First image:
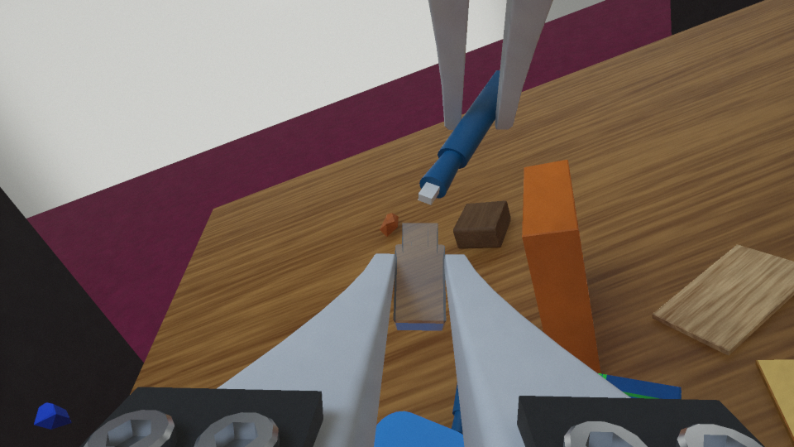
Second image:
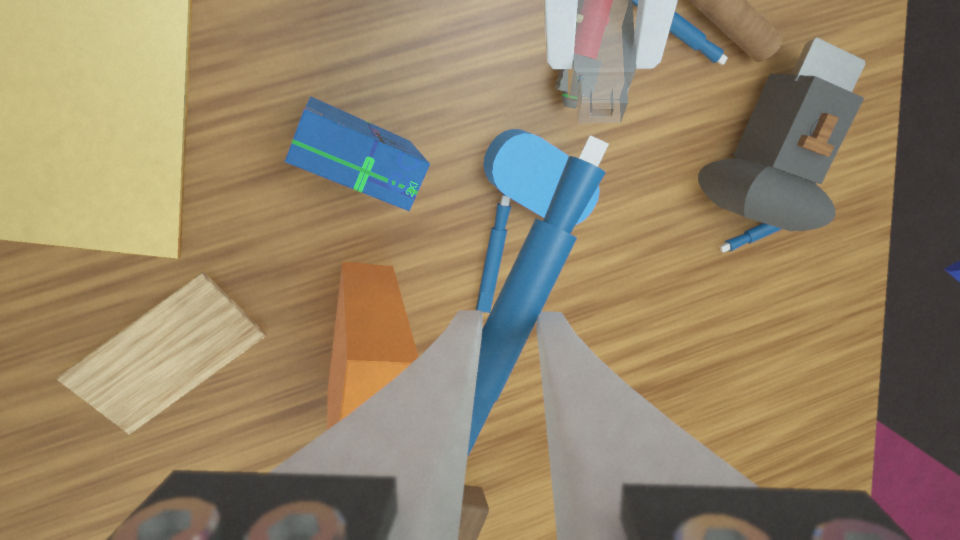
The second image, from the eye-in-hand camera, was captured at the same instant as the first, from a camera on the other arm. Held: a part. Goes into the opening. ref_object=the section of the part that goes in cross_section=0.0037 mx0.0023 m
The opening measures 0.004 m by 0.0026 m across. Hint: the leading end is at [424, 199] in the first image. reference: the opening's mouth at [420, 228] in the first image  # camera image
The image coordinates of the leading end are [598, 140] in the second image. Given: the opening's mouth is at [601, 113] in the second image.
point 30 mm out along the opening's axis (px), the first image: [420, 126]
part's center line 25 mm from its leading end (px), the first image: [462, 143]
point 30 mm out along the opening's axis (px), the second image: [608, 264]
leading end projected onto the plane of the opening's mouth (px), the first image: [424, 225]
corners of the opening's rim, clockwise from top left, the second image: [592, 109], [613, 109], [611, 117], [590, 117]

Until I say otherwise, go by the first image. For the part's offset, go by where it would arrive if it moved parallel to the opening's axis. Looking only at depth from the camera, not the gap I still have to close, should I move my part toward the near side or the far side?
Toward the far side.

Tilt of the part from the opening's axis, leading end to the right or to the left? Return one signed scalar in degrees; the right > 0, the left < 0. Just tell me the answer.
-25

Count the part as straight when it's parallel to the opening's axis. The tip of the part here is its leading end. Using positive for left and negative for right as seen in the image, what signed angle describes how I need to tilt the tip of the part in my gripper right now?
-25°
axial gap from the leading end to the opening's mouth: 7 mm
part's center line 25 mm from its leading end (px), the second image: [539, 263]
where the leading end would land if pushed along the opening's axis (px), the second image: [597, 107]
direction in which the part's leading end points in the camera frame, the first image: [-0.46, 0.66, -0.60]

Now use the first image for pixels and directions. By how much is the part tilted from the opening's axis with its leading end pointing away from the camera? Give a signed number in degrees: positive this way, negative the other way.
-21

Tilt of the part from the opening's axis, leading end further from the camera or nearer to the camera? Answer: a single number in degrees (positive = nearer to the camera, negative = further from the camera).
+21

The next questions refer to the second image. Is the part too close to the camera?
Yes.

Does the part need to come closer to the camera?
No.

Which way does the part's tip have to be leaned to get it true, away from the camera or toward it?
Away

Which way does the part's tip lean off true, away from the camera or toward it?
Toward
